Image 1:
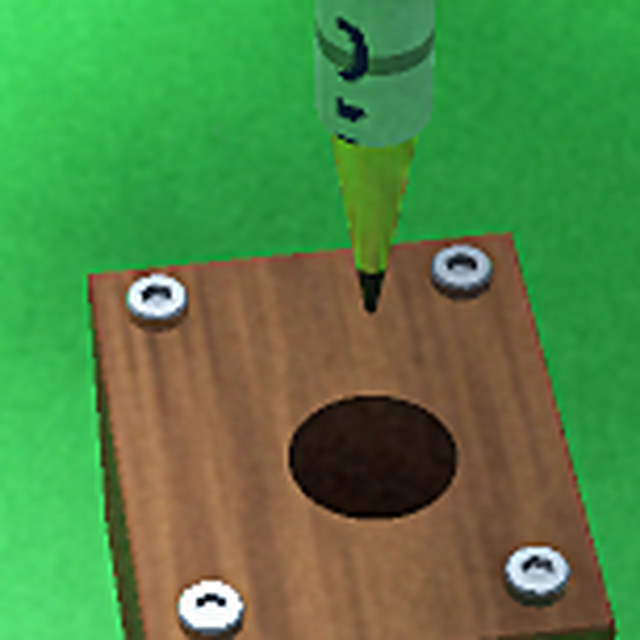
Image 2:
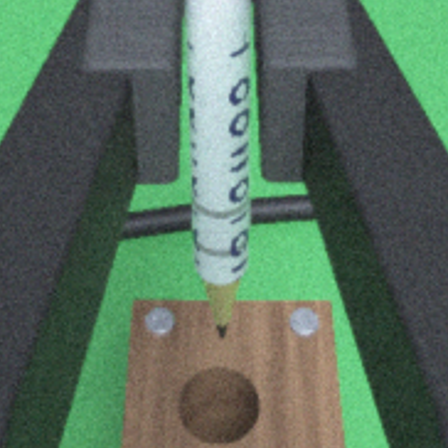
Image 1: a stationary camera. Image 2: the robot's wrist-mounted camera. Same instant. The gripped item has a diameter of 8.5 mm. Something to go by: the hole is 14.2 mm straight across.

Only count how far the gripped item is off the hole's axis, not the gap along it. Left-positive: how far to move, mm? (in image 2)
0.7 mm

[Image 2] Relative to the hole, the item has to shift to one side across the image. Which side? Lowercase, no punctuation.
left

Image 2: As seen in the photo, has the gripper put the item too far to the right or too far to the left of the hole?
It has put it too far to the right.

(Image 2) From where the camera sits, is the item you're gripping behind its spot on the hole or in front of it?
Behind

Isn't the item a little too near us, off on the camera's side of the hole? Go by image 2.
No

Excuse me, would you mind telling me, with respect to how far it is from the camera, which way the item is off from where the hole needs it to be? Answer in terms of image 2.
Too far from the camera
